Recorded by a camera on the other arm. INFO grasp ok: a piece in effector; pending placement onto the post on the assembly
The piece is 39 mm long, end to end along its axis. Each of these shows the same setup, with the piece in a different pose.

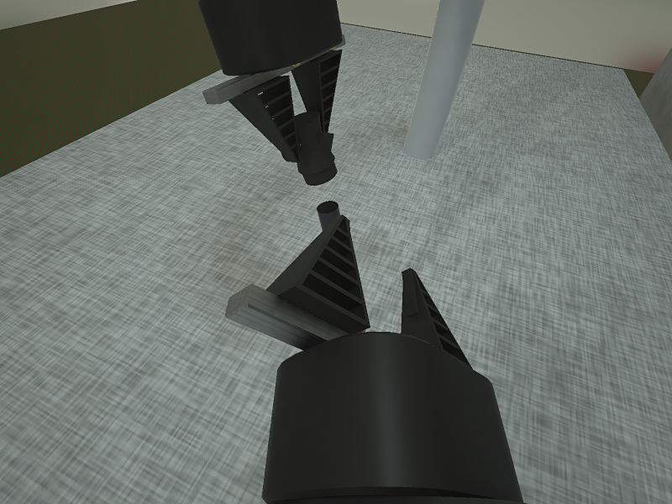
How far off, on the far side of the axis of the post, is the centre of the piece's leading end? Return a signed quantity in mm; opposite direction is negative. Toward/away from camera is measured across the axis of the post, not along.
1.5
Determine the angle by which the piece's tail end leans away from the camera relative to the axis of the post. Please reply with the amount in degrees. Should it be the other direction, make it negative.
1
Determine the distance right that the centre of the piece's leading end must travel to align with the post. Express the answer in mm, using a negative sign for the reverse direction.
-0.8
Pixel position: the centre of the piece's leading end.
(321, 176)
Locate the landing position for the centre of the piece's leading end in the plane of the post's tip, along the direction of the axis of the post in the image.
(328, 205)
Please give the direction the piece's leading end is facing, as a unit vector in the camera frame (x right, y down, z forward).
[0.31, 0.74, 0.60]

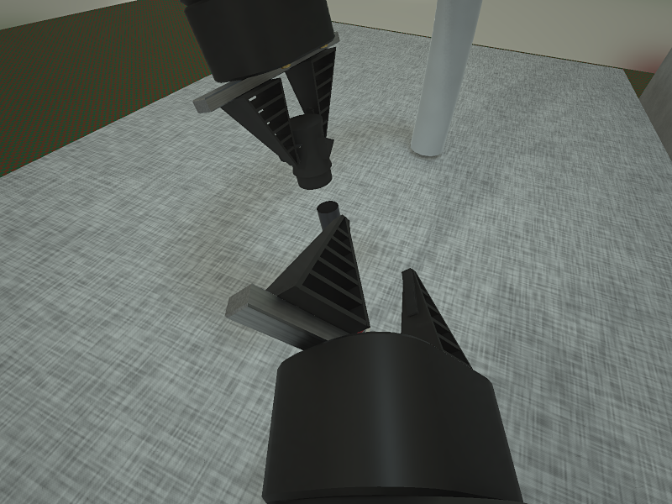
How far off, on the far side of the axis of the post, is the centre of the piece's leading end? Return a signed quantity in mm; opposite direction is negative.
-4.1
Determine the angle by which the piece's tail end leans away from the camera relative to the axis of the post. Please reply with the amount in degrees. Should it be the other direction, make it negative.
0
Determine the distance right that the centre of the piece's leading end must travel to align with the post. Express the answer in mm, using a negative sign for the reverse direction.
3.7
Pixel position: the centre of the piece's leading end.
(315, 180)
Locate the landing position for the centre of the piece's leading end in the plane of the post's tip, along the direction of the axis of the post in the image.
(323, 211)
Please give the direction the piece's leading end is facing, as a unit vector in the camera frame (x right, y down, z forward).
[0.17, 0.77, 0.62]

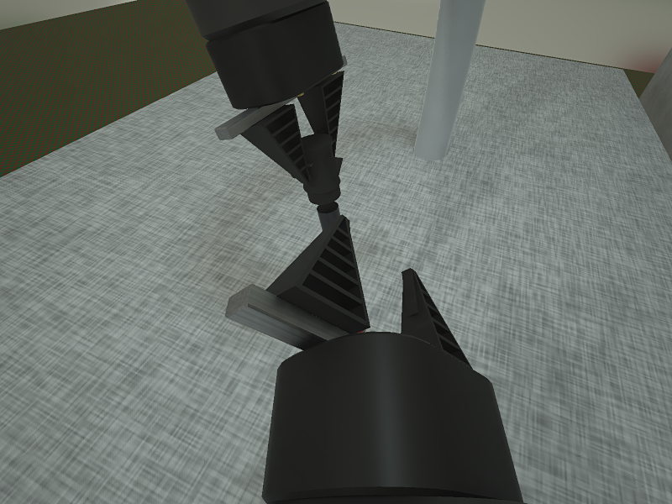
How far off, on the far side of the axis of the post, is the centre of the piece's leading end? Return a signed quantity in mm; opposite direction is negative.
0.0
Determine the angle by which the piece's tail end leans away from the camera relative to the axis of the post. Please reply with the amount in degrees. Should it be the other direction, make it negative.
0
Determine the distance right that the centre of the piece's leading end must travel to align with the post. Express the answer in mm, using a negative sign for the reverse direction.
0.0
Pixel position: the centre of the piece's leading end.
(324, 195)
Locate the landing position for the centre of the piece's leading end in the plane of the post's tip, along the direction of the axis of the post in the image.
(327, 207)
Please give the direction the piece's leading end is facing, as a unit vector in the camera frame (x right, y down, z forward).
[0.18, 0.76, 0.62]

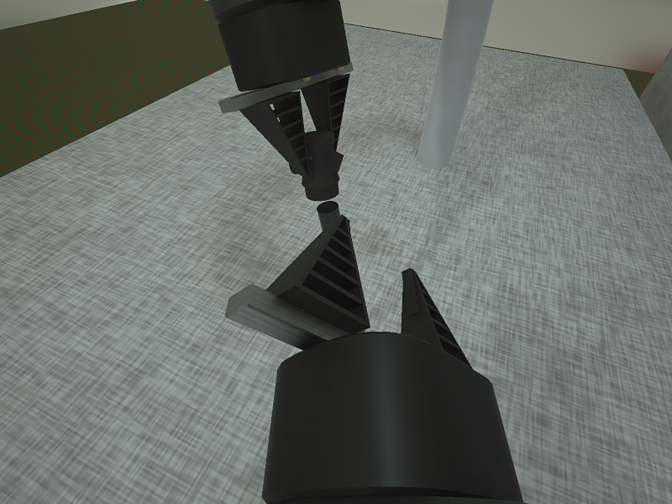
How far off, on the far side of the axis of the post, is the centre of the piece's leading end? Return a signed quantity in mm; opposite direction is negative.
-1.8
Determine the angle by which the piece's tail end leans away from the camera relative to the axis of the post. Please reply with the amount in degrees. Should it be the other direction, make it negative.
7
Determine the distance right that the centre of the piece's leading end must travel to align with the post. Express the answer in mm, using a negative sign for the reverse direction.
1.1
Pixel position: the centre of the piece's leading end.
(322, 194)
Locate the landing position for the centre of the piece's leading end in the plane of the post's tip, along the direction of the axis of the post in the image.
(326, 208)
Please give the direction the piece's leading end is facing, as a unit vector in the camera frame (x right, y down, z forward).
[0.11, 0.84, 0.53]

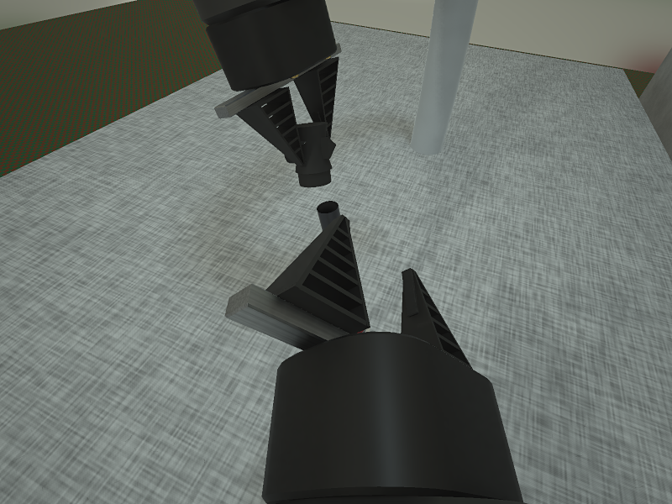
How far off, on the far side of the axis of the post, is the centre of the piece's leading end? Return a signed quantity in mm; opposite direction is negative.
10.3
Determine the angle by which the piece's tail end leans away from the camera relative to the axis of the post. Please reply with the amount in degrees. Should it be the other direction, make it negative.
14
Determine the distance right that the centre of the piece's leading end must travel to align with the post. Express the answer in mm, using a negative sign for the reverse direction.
4.1
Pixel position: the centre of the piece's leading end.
(315, 183)
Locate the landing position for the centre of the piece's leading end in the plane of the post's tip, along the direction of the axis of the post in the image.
(320, 200)
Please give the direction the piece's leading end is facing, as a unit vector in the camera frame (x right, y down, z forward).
[0.10, 0.91, 0.41]

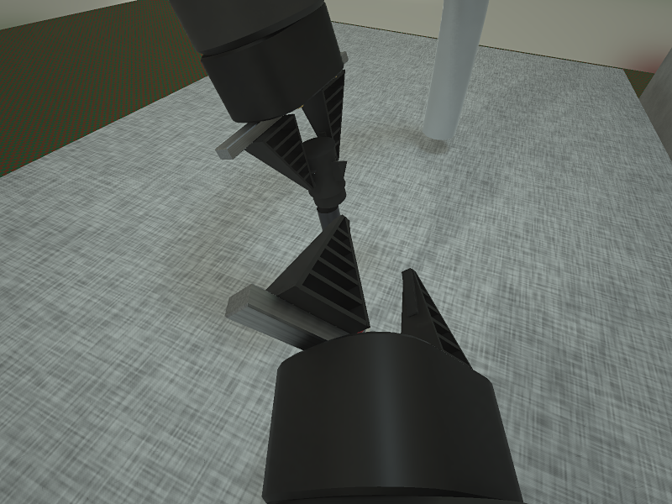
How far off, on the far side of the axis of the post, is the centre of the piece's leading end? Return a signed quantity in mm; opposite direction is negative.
-2.8
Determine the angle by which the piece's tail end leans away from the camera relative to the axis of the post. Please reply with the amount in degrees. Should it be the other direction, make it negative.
-4
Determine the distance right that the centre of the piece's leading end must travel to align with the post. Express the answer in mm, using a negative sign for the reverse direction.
-3.3
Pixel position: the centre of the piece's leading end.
(330, 198)
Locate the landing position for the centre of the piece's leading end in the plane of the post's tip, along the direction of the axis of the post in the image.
(332, 208)
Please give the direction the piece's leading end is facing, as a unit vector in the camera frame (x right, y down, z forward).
[0.22, 0.70, 0.68]

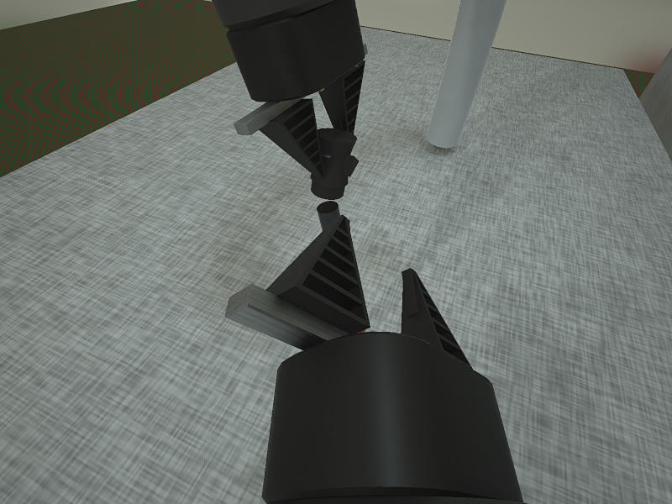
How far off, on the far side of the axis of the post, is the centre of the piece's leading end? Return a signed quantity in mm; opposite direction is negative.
-1.8
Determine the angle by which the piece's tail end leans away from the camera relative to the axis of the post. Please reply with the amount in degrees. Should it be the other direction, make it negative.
1
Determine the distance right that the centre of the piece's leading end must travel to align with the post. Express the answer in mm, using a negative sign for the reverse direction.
-2.2
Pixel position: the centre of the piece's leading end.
(327, 191)
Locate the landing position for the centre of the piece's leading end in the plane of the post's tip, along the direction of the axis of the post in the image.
(330, 207)
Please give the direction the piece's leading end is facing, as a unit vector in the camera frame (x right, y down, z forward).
[-0.17, 0.81, 0.57]
